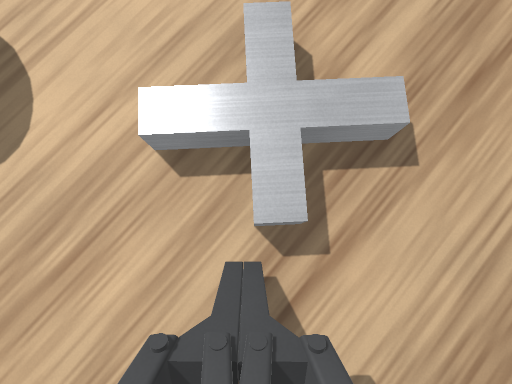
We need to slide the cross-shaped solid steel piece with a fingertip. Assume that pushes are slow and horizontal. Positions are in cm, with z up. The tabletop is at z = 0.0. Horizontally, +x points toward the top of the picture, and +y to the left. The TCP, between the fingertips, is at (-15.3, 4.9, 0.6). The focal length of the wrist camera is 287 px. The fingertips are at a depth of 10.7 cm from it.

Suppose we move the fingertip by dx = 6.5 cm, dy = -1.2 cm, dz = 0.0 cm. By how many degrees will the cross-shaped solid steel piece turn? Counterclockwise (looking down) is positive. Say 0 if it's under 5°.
0

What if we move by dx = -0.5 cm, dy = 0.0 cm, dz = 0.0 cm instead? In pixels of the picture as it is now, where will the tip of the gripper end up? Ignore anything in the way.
(243, 286)

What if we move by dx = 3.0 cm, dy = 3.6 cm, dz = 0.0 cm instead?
(151, 195)
